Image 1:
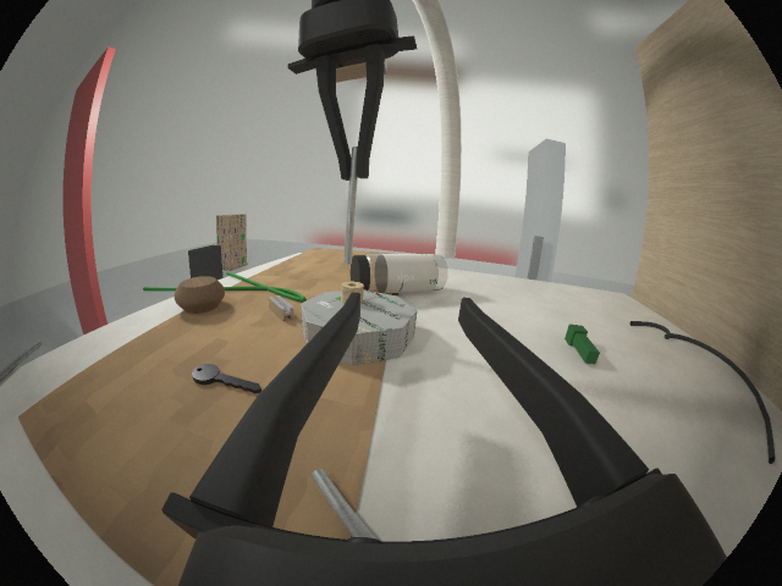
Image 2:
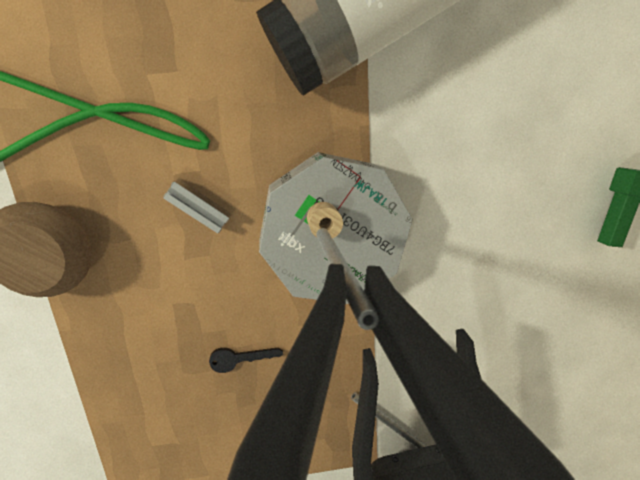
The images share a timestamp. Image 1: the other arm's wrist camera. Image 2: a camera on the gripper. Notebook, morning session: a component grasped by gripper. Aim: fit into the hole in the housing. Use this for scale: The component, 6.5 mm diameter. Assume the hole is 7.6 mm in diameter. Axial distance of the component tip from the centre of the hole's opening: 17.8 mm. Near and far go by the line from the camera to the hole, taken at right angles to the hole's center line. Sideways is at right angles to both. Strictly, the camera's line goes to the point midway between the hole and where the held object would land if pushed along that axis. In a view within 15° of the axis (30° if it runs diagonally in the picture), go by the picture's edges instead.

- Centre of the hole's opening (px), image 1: (352, 284)
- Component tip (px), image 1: (347, 263)
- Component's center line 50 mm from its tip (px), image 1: (351, 202)
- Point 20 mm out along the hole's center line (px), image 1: (353, 261)
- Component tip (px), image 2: (322, 234)
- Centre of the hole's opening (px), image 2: (326, 224)
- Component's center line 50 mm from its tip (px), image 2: (340, 267)
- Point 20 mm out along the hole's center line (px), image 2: (332, 235)
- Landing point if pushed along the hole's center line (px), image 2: (318, 224)
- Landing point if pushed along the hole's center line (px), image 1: (347, 284)
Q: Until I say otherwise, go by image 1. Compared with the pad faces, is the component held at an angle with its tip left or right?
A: Left
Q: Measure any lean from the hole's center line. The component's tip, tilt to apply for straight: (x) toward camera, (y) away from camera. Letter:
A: y
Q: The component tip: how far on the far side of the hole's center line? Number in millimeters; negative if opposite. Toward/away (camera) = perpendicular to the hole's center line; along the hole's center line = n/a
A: 1.3
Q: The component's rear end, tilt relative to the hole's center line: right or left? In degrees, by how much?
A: Right, 1°
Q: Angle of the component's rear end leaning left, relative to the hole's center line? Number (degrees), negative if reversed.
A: -1
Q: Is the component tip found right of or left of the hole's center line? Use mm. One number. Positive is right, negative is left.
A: -4.4
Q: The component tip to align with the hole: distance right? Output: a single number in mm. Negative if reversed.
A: 4.4
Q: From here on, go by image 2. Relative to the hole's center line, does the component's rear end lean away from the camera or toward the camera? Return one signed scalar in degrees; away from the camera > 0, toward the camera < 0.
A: -2
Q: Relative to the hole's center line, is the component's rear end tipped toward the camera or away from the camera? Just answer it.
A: Toward
